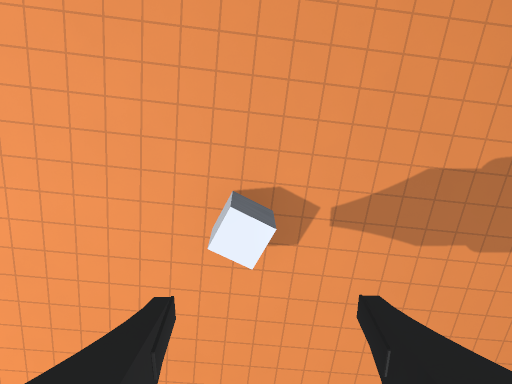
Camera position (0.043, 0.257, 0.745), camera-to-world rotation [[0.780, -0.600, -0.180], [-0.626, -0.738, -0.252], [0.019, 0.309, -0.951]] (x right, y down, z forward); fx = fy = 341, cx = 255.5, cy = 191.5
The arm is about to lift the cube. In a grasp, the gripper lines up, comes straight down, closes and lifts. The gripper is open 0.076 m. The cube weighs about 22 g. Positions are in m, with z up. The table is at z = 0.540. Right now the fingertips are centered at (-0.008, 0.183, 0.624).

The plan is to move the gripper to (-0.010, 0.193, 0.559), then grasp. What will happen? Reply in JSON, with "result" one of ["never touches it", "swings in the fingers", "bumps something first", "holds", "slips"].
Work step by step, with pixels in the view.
Open fingertips: (183, 228) and (312, 227)
Their height above the table: 0.019 m
Way in: clear.
The fingers overlap it by 0.010 m from their tips.
Width at the pads: 0.036 m
Once gripped, the pads press on it about 5° from head-on.
Weight: about 22 g
Center of mass: (242, 228), 0.003 m horizontally from the middle of where it's gripped
The pads can hold that.
Answer: {"result": "holds"}

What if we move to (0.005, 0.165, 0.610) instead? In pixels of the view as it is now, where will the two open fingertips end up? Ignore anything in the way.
(228, 297) and (392, 296)

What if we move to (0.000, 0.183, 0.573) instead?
(205, 240) and (341, 239)

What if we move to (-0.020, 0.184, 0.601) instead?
(165, 287) and (321, 286)

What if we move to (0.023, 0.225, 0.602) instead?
(171, 172) and (347, 172)

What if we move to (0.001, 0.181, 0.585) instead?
(205, 252) and (350, 252)

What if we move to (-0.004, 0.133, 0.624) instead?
(259, 375) and (426, 373)
